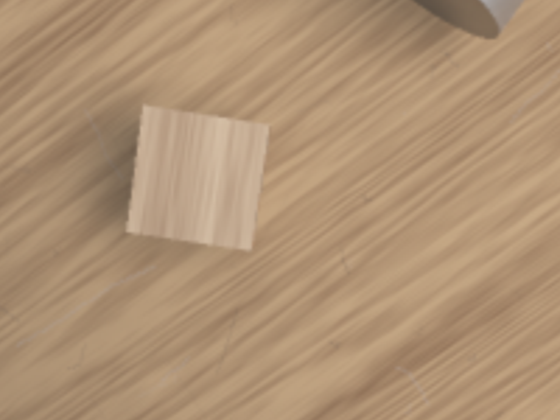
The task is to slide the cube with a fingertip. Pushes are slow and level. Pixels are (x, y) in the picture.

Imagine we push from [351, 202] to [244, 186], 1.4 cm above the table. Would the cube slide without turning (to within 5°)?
Yes
